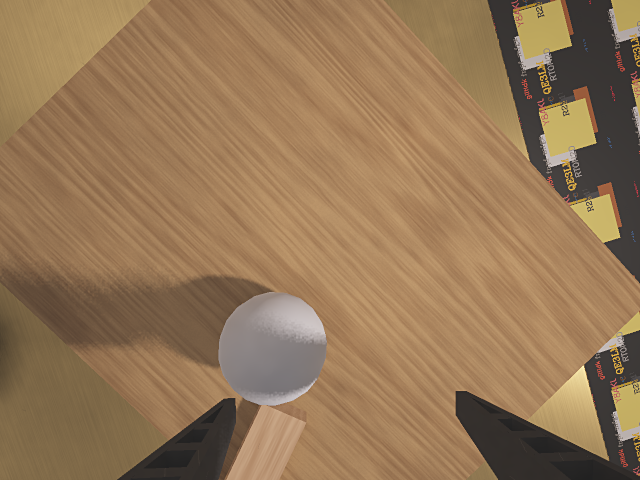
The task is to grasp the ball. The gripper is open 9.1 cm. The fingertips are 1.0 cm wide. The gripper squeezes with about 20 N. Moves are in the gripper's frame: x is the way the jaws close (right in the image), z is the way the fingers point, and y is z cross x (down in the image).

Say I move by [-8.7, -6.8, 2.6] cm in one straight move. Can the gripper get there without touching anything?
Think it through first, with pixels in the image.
Path of the gripper's tip: [347, 406] to [156, 240]
Height above the table: 6.1 cm to 3.5 cm
Nothing is in the way.
Answer: Yes.
